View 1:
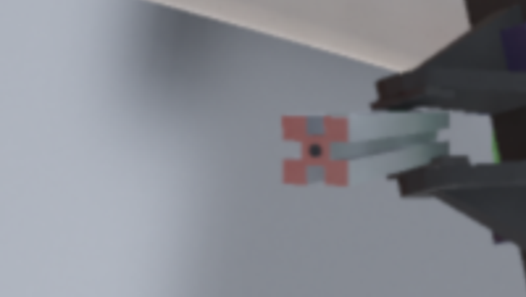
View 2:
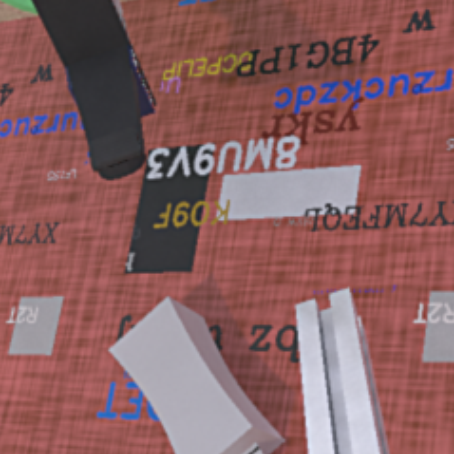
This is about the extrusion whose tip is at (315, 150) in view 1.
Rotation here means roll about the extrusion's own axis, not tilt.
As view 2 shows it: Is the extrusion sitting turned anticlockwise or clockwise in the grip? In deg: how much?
anticlockwise, 15°
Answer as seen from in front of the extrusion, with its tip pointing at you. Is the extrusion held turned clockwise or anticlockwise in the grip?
clockwise
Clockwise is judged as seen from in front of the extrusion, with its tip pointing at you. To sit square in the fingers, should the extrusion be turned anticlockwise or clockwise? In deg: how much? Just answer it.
anticlockwise, 15°
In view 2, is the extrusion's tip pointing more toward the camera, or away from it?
away
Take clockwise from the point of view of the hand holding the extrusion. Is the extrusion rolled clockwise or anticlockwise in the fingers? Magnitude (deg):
anticlockwise, 15°
